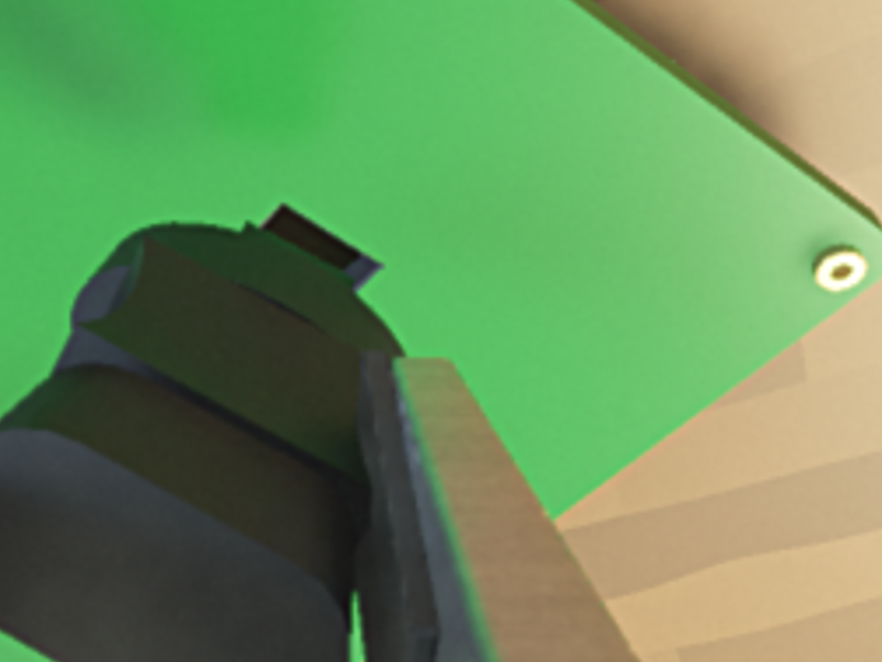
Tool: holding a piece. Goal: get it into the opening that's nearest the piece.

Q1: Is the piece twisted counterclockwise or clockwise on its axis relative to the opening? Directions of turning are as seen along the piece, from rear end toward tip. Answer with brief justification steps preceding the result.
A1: Across its tip, its midline runs from [234, 249] to [336, 305]
Matched to the opening, that would run from [241, 239] to [329, 314]
So it's rolled about 13° counterclockwise
Final answer: counterclockwise
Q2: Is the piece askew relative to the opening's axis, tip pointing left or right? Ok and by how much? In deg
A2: right, 10°
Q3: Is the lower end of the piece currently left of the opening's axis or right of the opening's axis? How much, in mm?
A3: left, 2.3 mm
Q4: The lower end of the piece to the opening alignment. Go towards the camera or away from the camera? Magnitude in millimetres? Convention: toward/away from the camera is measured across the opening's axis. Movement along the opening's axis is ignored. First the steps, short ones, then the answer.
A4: Tip at [285, 277], opening at [306, 261]
Gap along the axis ≈ 14.1 mm
Pushed straight in, it lands at [279, 193]
Its miss has a component of 70.1 px towards the camera
Scale that way ≈ 7.48 px/mm
Offset = 70.1 / 7.48 = 9.4 mm
Final answer: away, 9.4 mm
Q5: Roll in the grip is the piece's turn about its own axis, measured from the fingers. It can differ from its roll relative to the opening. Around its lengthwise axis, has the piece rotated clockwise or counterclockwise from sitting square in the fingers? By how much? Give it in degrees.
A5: clockwise, 25°
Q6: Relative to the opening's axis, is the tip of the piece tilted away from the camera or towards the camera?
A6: away
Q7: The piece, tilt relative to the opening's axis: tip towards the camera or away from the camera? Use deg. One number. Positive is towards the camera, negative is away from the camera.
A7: -21
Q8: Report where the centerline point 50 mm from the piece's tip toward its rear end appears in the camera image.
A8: [172, 514]
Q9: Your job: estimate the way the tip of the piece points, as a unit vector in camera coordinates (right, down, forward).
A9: [0.25, -0.33, 0.91]
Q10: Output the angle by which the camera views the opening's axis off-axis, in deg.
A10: 38°
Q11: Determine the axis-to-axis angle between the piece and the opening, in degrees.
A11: 23°
